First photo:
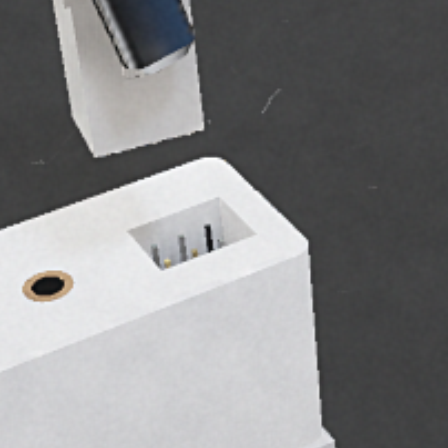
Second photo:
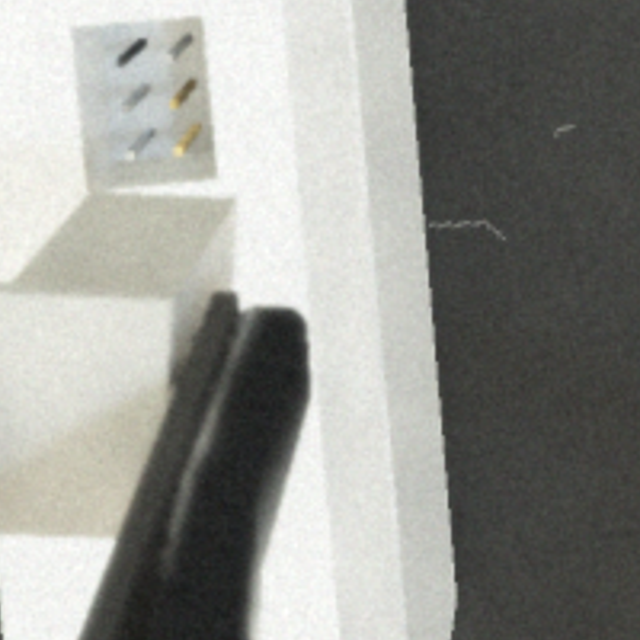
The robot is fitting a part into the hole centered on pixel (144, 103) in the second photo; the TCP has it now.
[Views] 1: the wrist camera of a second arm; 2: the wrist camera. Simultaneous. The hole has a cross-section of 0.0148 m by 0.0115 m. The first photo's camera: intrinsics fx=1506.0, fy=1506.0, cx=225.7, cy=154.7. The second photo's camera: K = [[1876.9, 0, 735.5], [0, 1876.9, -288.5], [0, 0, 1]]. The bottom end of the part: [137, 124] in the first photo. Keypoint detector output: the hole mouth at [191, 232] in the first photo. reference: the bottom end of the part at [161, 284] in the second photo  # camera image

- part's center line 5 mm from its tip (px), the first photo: [132, 90]
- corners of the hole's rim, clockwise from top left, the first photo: [126, 230], [219, 196], [256, 234], [161, 271]
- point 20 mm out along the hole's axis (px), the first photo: [175, 109]
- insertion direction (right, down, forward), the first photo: [0.09, 0.84, 0.53]
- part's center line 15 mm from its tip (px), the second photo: [107, 366]
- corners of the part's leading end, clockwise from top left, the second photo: [92, 189], [239, 195], [229, 379], [83, 373]
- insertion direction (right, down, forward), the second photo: [-0.06, -0.06, 1.00]
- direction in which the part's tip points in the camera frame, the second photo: [-0.06, -0.06, 1.00]
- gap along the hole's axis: 23.6 mm
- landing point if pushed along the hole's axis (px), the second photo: [226, 186]
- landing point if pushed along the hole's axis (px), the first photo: [159, 274]
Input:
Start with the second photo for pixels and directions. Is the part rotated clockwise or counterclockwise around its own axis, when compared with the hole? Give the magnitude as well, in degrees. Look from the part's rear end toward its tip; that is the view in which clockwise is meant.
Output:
8° clockwise
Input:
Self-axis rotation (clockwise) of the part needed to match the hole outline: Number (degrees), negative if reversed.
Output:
-8
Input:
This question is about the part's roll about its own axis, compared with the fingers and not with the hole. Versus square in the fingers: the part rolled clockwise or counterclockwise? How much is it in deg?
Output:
3° clockwise
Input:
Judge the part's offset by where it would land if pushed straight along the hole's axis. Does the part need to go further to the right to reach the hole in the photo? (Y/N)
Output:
N
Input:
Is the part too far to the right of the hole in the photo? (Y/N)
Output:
Y
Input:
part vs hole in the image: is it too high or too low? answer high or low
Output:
low
